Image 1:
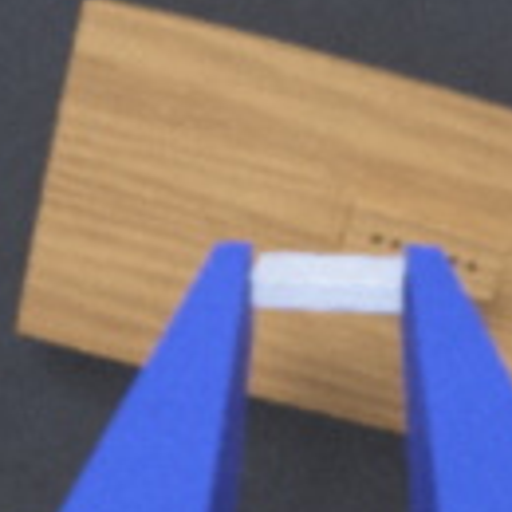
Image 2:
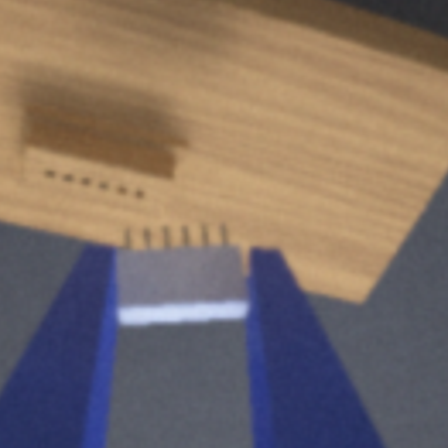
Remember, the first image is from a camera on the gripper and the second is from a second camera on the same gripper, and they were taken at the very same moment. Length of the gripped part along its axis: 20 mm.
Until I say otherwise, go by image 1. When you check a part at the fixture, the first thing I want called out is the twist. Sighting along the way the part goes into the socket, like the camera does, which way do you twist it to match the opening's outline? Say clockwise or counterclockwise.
clockwise
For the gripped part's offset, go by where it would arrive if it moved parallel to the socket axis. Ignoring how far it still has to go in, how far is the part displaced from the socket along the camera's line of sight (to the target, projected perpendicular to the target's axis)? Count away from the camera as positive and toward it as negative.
-6.4 mm
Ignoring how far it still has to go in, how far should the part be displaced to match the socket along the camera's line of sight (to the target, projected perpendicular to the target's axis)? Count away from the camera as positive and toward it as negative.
+6.4 mm
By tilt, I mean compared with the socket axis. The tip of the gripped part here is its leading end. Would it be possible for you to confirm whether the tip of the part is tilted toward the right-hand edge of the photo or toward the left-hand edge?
It is tilted toward the right-hand edge.
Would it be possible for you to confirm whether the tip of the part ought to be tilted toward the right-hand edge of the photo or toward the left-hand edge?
It ought to be tilted toward the left-hand edge.
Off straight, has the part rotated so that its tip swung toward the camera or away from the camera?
Away from the camera
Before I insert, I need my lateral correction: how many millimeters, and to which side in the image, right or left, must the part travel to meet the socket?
14.5 mm, right
